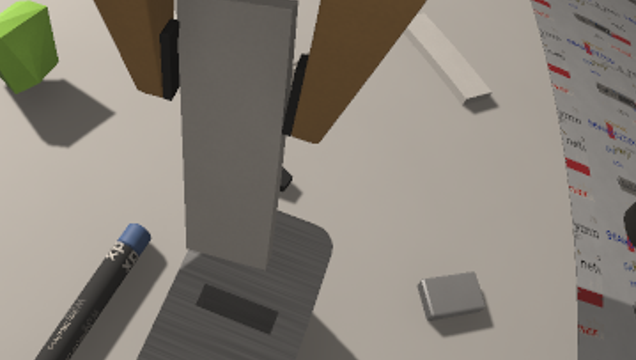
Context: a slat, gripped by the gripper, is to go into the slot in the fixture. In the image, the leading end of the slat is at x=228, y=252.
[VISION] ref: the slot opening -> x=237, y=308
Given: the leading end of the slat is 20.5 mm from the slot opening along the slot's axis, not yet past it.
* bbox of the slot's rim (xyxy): [195, 283, 278, 334]
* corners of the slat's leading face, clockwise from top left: x=194, y=234, x=271, y=255, x=265, y=270, x=186, y=249
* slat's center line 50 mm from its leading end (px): x=235, y=81
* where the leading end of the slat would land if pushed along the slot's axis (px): x=224, y=282
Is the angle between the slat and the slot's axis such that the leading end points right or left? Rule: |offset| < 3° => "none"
right
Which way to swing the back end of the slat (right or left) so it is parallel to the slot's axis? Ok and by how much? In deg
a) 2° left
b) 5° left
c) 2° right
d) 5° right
d
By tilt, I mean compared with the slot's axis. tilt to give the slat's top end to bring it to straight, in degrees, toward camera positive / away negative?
+16°
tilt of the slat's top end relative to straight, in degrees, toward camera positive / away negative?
-16°
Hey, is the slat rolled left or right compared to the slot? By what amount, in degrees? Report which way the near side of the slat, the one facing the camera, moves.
right, 2°
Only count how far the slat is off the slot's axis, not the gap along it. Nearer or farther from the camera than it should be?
farther
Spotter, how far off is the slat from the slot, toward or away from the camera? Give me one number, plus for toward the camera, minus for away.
-7 mm
